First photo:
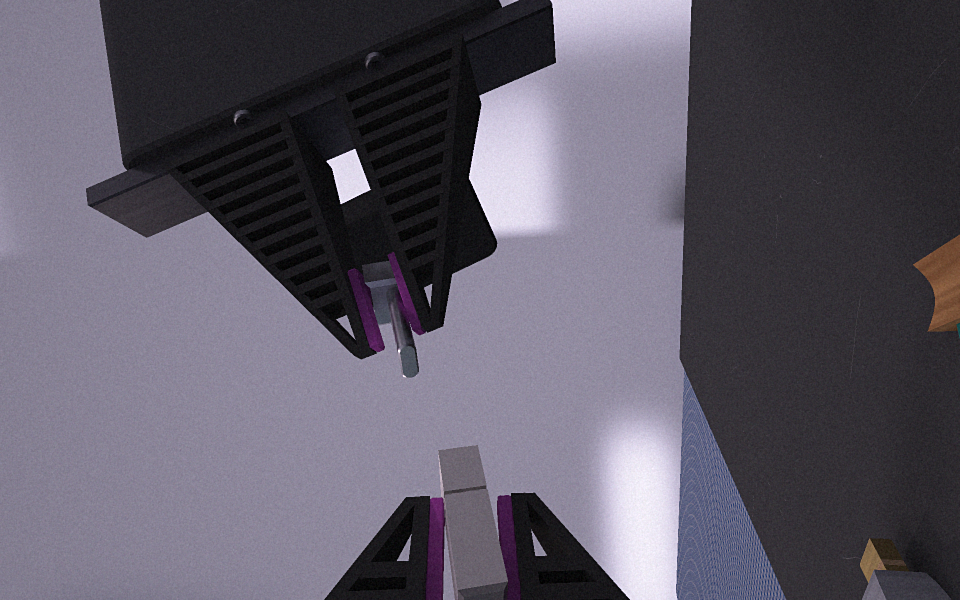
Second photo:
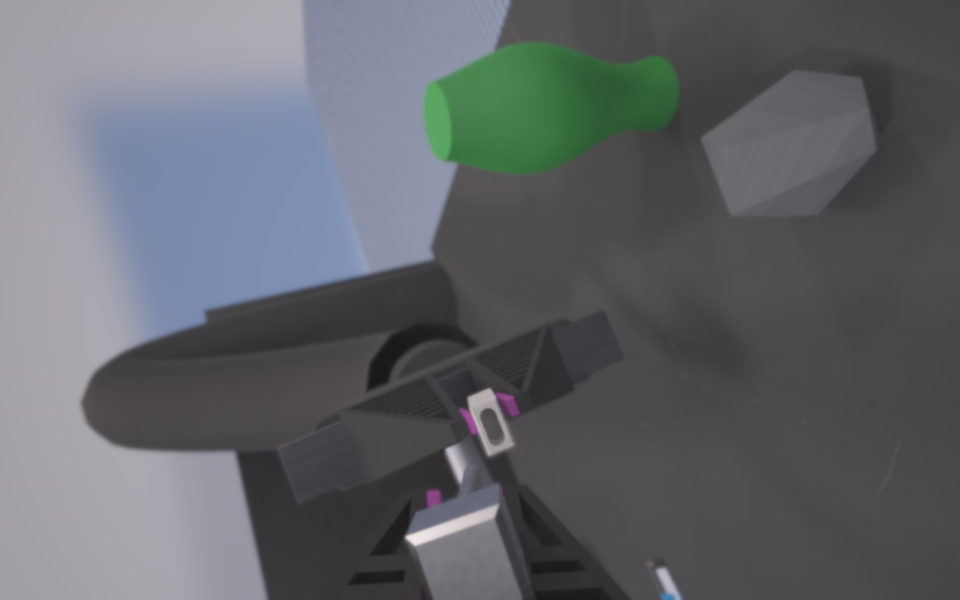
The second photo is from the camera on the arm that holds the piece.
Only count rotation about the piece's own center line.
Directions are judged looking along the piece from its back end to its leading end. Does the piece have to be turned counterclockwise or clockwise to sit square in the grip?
Clockwise
